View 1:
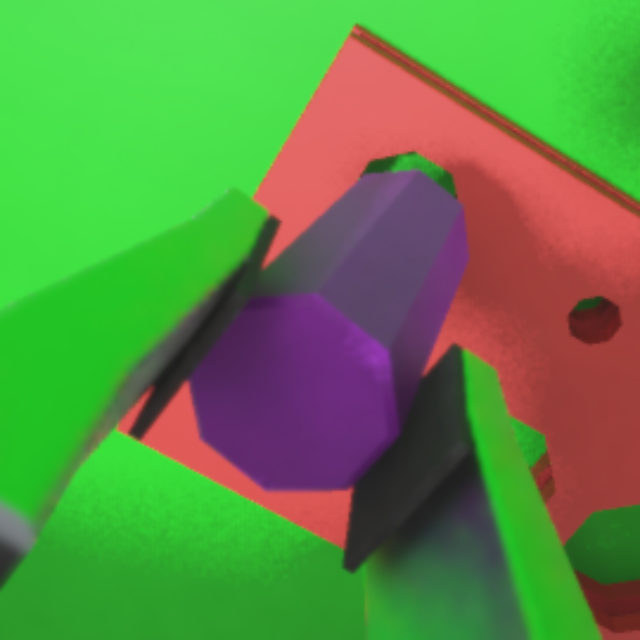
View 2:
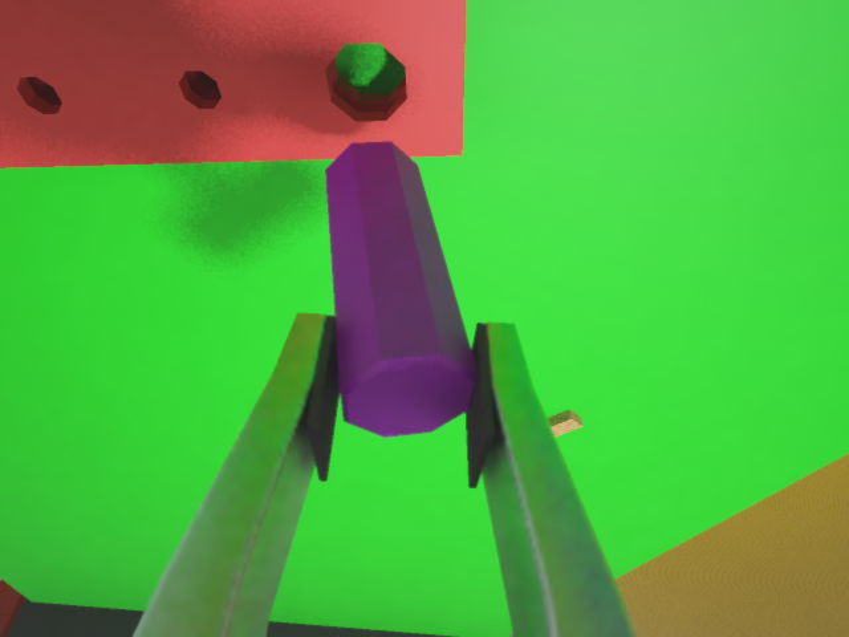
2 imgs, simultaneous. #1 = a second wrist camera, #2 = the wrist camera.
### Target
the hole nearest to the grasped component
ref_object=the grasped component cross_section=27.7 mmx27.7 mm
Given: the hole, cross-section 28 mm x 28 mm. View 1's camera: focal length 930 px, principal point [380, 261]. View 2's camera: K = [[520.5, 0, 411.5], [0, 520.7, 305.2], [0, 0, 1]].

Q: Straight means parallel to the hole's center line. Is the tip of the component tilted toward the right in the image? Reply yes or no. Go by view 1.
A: yes

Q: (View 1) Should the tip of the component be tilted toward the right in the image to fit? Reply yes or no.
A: no

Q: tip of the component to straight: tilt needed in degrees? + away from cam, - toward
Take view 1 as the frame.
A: -4.6°

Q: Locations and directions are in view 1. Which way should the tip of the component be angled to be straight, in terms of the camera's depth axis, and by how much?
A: Toward the camera, 4.6°

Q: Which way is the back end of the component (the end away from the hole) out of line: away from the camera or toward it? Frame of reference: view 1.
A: Toward it

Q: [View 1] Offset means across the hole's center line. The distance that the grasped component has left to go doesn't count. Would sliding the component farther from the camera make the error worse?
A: No

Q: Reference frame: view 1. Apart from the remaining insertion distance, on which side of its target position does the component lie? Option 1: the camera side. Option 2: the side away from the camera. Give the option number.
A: 1
